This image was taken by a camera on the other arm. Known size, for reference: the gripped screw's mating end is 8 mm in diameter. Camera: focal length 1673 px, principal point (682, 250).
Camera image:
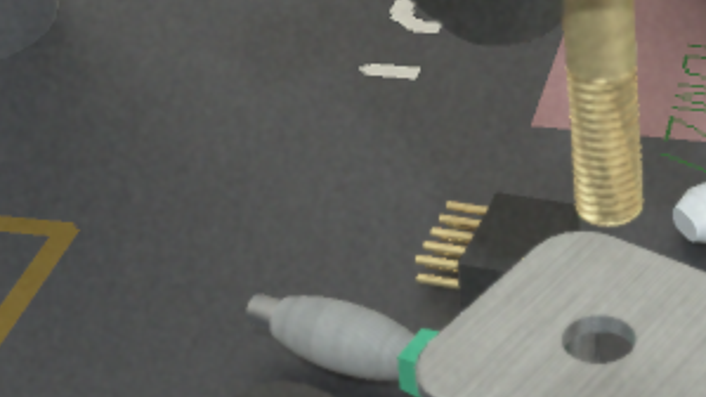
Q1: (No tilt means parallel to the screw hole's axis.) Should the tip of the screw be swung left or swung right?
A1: It should be swung left.
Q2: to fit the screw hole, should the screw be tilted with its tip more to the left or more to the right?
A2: left
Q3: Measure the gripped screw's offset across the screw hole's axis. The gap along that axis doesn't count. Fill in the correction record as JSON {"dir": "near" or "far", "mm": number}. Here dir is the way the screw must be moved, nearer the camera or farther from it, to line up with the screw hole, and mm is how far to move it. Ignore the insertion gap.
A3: {"dir": "near", "mm": 4.9}
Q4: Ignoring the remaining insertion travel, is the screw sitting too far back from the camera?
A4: Yes.
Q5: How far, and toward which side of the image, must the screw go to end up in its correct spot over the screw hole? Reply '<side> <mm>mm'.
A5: left 1.4mm
